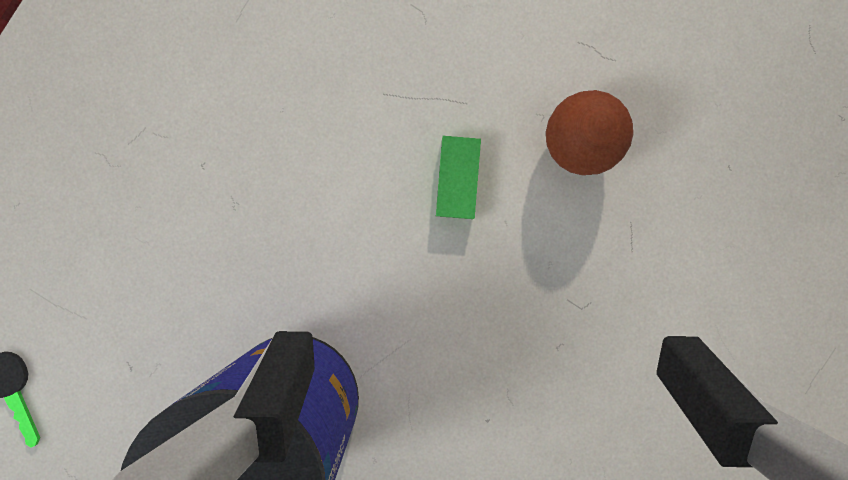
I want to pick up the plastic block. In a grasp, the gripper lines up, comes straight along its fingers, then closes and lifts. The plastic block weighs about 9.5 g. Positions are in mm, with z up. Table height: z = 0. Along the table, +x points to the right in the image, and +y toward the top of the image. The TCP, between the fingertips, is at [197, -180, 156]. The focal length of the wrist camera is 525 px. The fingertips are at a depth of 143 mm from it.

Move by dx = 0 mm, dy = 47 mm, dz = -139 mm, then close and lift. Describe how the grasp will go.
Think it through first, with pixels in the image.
Open fingertips: [366, 204] and [541, 207]
Their height above the table: 17 mm
Way in: clear.
Between the pads: nothing. They close 4 mm short of it.
Answer: The fingers miss it, and close on air.
